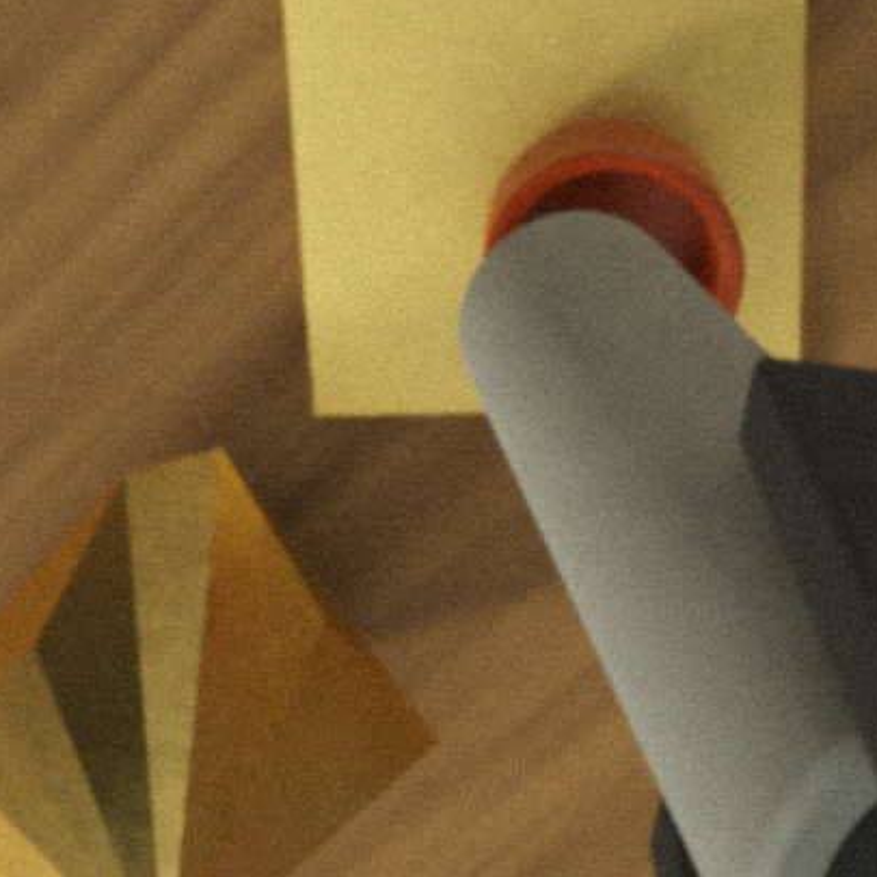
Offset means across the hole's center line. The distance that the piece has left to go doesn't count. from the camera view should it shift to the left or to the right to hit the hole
to the right
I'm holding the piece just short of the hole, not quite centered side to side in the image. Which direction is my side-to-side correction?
Rightward.
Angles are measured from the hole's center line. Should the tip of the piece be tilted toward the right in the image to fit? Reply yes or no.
yes
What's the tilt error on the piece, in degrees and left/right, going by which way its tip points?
13° left
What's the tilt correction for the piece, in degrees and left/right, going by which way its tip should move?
13° right
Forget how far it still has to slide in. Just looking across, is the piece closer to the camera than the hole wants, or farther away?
closer
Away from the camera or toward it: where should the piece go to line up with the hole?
Away from it
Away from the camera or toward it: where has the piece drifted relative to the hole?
Toward it
